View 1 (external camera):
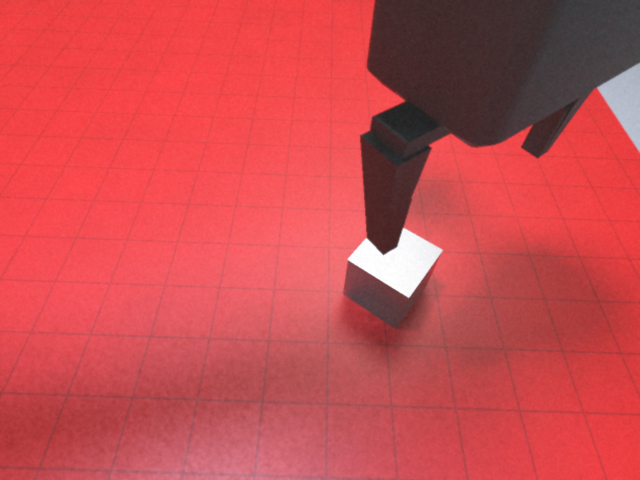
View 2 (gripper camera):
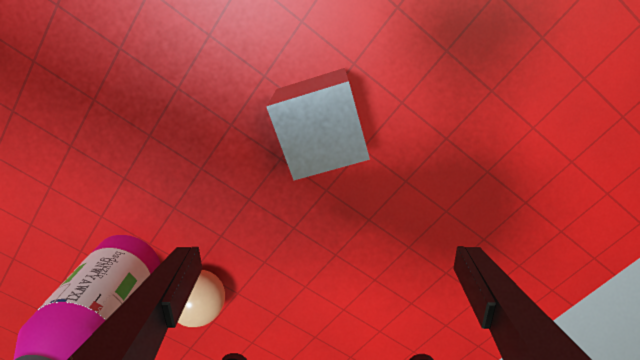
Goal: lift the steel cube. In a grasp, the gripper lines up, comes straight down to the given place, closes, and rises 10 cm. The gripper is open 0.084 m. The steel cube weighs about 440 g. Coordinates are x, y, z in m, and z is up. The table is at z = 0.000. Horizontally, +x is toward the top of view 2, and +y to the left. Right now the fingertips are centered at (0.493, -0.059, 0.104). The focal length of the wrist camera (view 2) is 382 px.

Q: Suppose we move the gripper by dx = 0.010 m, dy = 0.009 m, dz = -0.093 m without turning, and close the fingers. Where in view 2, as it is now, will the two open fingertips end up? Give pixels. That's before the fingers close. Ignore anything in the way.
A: (232, 137) and (387, 136)

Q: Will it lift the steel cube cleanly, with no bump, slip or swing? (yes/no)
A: yes
